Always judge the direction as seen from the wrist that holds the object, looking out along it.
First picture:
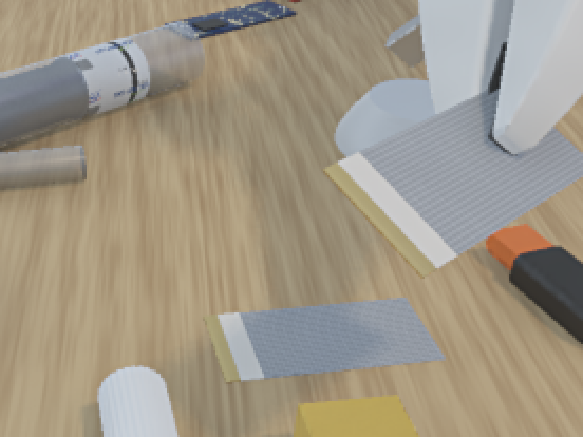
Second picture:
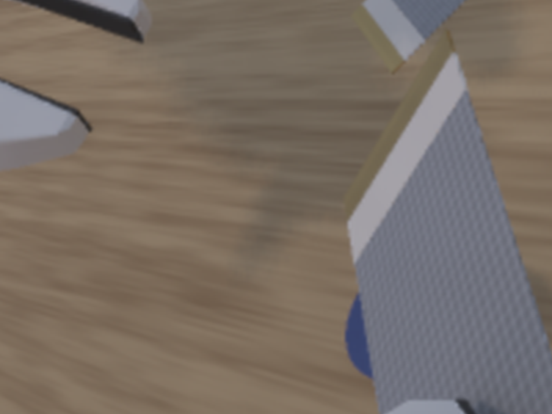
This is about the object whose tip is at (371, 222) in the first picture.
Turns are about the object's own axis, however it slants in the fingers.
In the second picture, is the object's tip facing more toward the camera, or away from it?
Away
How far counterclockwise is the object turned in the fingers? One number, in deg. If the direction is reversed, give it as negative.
-21
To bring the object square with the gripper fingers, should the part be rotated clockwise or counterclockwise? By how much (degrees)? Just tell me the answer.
Counterclockwise, 21°
